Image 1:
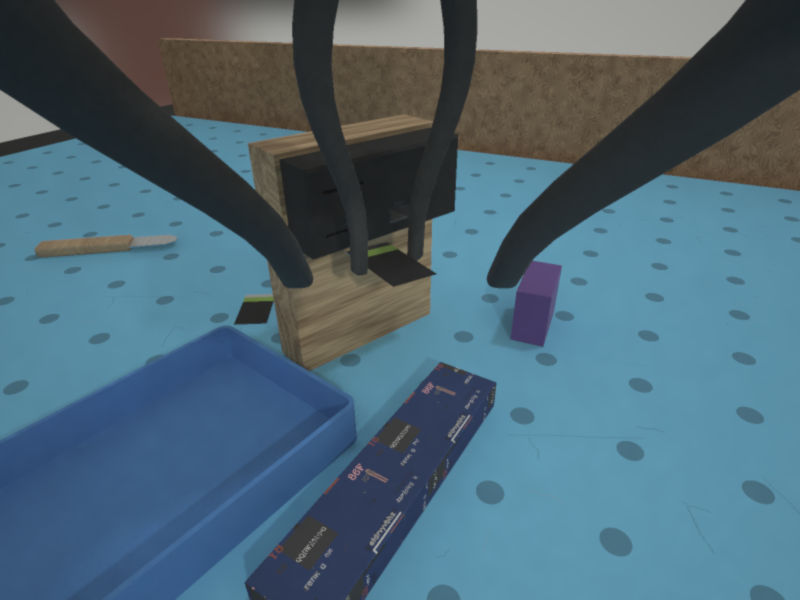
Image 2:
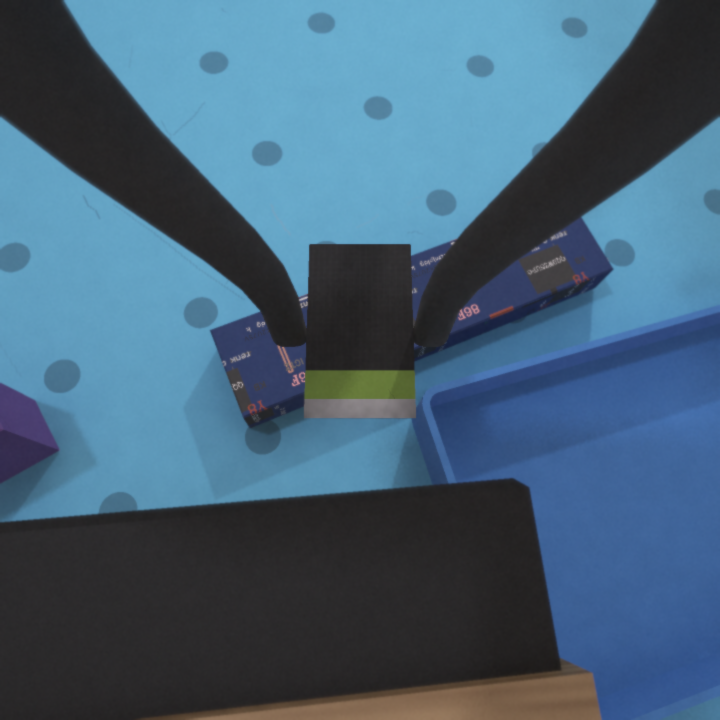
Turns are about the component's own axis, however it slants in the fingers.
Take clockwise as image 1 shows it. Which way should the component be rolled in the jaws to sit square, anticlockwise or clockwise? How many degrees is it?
0 degrees
